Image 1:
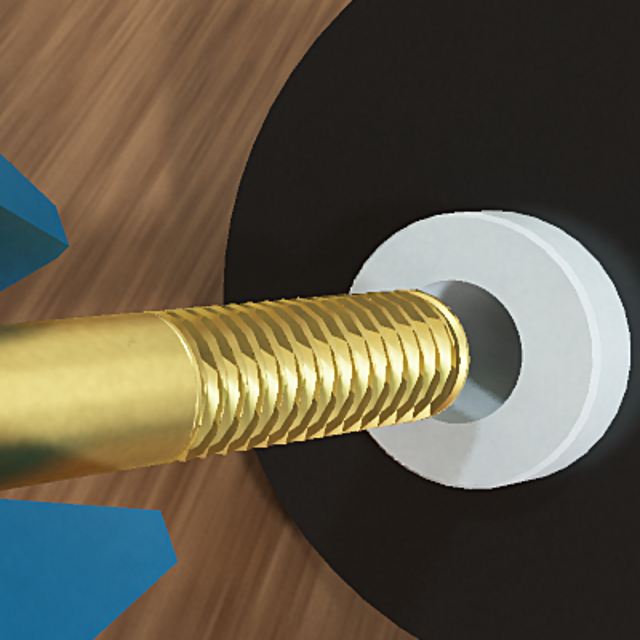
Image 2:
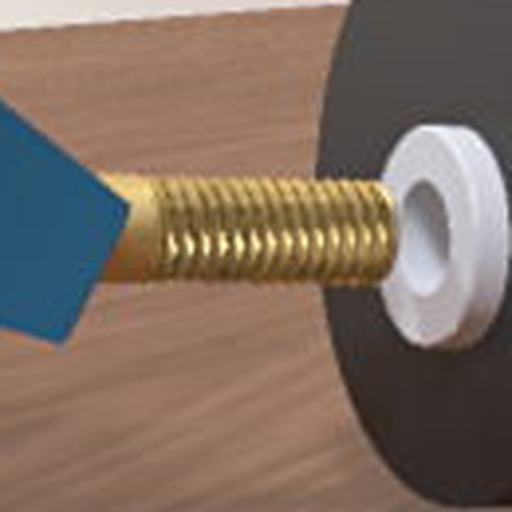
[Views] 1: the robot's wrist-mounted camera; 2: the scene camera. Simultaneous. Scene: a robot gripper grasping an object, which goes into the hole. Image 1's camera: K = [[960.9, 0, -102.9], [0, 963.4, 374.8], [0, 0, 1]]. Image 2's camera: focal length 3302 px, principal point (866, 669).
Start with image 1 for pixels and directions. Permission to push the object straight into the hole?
Yes. It's lined up and straight, so slide it straight in.
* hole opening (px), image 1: (450, 352)
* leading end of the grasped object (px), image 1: (410, 354)
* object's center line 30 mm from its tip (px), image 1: (137, 389)
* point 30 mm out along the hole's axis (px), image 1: (193, 386)
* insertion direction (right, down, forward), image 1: [0.91, -0.10, 0.41]
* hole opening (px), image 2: (423, 237)
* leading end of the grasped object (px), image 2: (378, 233)
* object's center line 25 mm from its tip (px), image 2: (171, 230)
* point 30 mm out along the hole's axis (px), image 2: (177, 233)
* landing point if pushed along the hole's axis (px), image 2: (422, 234)
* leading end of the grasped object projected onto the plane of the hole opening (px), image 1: (452, 349)
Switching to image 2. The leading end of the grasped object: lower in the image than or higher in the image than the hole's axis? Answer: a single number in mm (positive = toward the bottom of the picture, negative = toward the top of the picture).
-0.4
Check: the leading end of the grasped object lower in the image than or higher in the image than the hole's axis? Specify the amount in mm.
higher, 0.4 mm
